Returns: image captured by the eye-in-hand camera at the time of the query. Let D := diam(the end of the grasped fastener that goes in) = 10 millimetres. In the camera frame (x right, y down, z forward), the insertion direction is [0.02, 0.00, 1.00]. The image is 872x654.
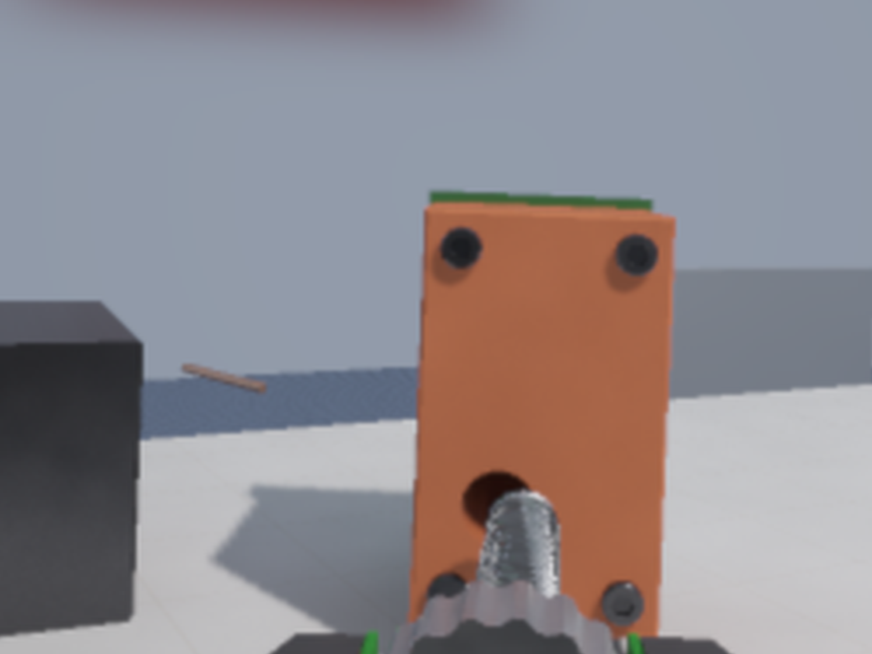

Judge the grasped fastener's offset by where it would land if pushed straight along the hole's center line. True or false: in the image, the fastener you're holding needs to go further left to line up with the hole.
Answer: True
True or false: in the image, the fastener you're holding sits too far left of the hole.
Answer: False
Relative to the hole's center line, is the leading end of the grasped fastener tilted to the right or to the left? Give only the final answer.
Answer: right
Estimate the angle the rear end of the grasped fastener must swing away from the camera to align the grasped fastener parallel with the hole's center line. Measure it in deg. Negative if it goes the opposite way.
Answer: 0
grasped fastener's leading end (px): (523, 526)
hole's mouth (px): (498, 508)
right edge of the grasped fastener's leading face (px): (559, 526)
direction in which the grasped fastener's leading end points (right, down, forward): [0.07, 0.00, 1.00]
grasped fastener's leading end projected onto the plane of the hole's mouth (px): (522, 511)
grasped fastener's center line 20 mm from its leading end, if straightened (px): (526, 576)
